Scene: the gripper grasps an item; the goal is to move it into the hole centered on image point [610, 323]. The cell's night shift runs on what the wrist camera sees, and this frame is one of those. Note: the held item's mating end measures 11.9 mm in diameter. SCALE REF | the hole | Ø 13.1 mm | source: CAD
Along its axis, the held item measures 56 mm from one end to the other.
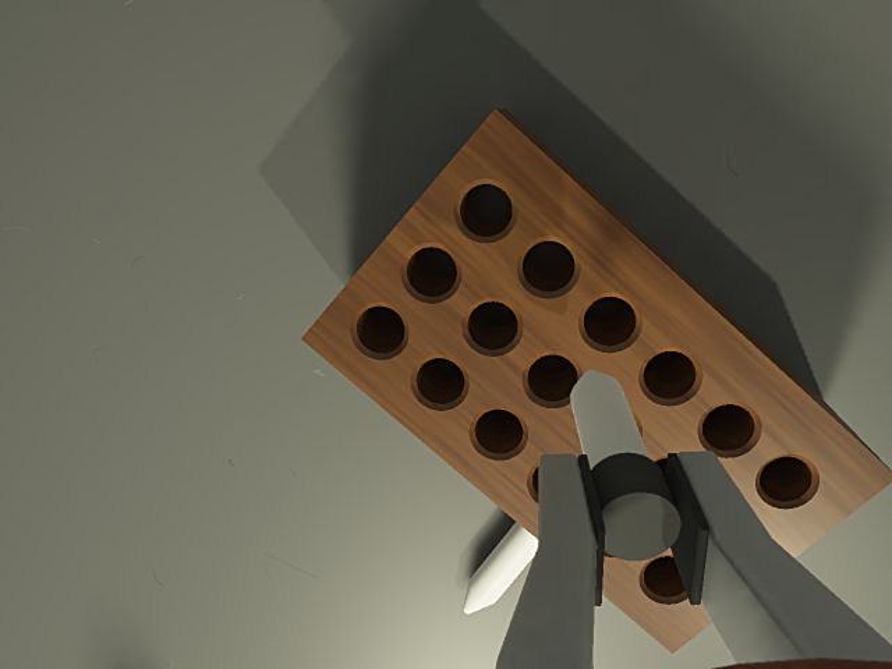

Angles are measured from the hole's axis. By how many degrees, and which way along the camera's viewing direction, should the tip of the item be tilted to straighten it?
9° away from the camera
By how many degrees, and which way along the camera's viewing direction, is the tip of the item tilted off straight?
9° toward the camera
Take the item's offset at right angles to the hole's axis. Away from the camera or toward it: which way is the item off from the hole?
away
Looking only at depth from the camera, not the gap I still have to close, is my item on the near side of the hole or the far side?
It's on the far side.
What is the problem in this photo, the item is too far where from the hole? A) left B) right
A
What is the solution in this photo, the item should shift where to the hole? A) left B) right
B
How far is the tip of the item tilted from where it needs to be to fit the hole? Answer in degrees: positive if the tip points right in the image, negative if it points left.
-3°
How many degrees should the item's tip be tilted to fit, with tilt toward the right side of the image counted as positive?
3°
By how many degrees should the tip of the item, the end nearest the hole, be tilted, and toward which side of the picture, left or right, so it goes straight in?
3° to the right
